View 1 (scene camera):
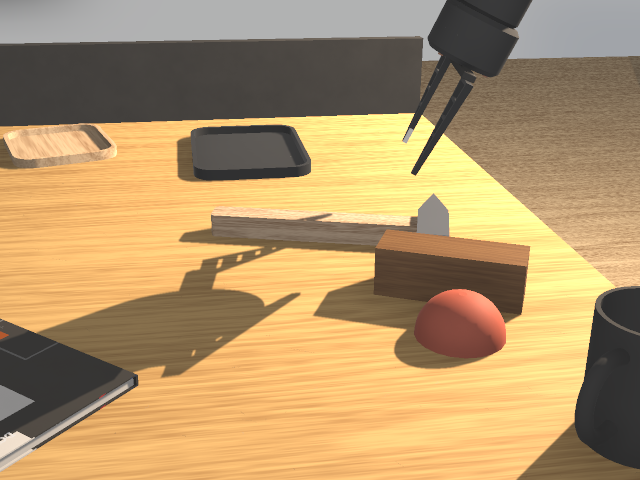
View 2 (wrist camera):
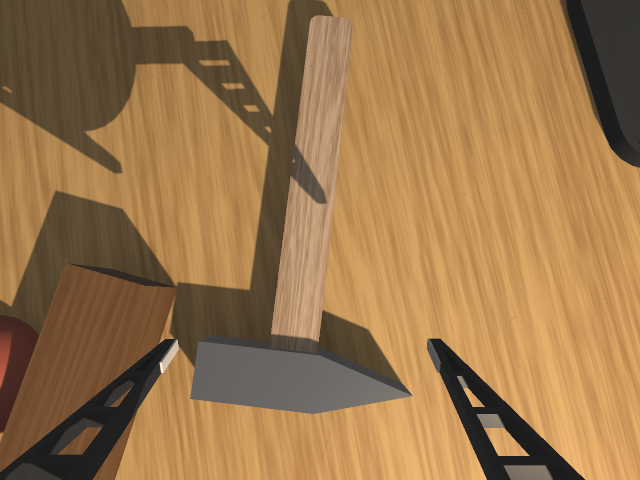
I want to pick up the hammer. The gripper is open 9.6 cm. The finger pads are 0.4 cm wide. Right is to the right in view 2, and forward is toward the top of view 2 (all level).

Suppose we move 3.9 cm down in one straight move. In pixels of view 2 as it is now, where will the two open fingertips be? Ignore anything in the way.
(208, 334) and (406, 333)

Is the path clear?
Yes
